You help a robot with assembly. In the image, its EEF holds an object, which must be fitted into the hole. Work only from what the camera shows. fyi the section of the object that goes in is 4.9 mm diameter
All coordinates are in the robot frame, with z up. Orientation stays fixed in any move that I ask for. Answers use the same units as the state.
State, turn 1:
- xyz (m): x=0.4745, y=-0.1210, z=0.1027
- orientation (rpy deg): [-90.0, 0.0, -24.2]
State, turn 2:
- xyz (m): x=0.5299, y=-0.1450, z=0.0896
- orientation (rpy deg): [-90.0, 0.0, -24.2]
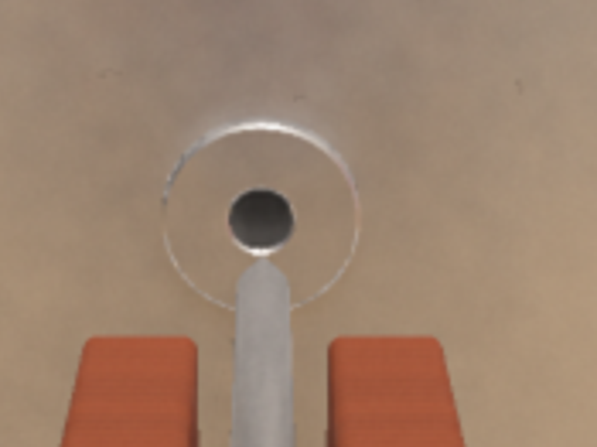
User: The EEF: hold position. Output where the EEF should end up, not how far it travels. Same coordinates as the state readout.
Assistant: x=0.5299, y=-0.1450, z=0.0896
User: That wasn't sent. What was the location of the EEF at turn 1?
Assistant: x=0.4745, y=-0.1210, z=0.1027
